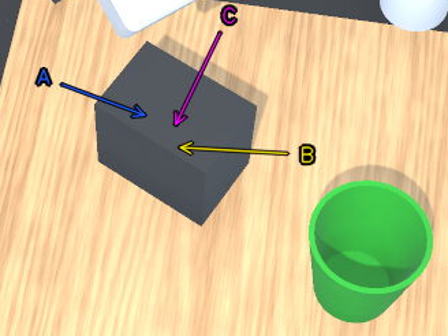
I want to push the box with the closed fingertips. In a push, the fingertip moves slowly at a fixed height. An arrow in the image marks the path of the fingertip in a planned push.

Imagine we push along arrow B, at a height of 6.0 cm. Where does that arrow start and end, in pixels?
From (287, 153) to (180, 147)

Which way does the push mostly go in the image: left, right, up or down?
left

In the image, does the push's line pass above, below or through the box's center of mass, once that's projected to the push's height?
Below it

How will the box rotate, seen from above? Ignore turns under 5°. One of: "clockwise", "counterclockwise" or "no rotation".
clockwise
